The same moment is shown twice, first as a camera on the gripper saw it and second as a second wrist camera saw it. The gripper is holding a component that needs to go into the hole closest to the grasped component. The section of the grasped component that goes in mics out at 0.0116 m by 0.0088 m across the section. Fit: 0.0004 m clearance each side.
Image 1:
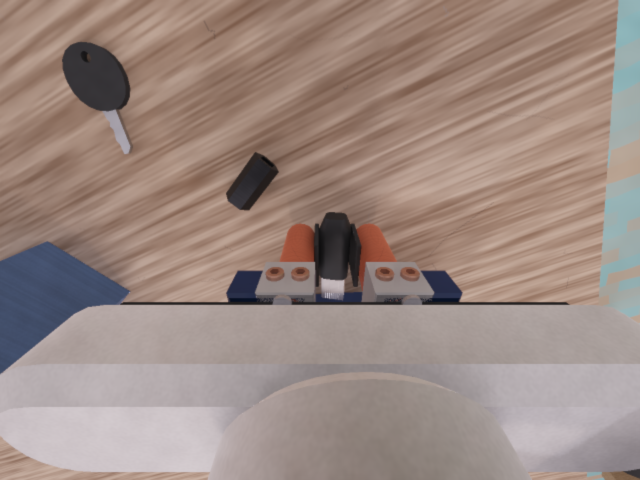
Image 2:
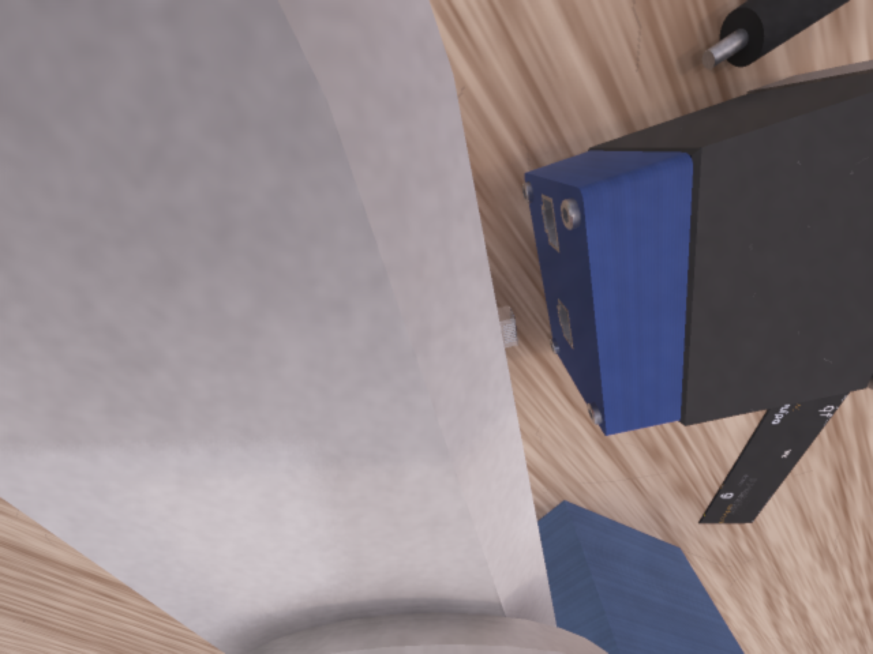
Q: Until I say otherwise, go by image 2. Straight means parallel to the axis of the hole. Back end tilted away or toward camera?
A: toward

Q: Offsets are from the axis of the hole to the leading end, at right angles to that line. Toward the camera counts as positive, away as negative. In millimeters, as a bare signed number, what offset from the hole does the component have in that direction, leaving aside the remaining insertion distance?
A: 1.3

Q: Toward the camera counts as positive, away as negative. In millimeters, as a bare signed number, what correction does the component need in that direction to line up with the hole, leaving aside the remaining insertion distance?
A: -1.3

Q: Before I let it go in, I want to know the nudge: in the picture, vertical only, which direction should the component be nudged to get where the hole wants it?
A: Down

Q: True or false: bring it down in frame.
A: True
